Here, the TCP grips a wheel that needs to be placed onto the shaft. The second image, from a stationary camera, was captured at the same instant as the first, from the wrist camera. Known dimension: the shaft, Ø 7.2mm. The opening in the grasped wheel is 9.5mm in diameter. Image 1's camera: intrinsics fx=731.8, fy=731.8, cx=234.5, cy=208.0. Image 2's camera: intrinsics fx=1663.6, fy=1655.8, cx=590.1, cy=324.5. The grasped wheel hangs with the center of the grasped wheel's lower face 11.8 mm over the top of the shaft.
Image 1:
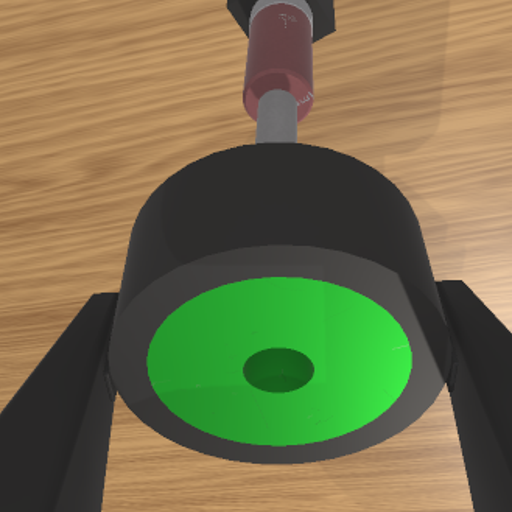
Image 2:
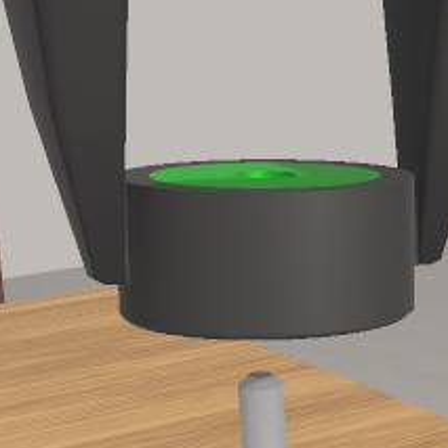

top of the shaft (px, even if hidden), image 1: [274, 179]
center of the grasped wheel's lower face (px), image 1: [274, 259]
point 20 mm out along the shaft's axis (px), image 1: [270, 268]
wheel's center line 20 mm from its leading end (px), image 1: [278, 362]
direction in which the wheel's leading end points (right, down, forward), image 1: [0.02, -0.63, 0.77]
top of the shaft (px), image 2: [259, 374]
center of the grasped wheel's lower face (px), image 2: [269, 311]
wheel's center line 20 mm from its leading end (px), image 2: [266, 184]
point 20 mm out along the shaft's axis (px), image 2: [251, 253]
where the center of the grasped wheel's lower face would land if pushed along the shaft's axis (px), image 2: [273, 383]
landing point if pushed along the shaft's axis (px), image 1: [276, 209]
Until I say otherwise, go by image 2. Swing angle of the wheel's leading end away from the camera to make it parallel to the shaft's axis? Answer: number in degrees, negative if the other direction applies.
3
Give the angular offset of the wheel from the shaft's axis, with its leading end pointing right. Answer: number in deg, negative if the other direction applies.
-2
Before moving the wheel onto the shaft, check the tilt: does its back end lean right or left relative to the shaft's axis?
right
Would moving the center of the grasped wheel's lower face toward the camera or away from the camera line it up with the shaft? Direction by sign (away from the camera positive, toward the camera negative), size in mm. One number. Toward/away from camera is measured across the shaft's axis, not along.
6.1
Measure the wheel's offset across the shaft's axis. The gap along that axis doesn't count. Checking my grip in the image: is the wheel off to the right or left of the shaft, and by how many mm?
Right, 2.1 mm
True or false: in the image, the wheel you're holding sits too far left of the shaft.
False
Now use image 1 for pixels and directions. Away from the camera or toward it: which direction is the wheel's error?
Away from the camera.
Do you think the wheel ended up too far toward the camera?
No
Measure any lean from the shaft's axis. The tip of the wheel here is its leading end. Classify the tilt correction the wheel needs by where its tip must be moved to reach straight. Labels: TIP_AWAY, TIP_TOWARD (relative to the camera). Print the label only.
TIP_TOWARD
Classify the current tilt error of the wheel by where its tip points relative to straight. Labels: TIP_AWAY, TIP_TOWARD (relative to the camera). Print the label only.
TIP_AWAY
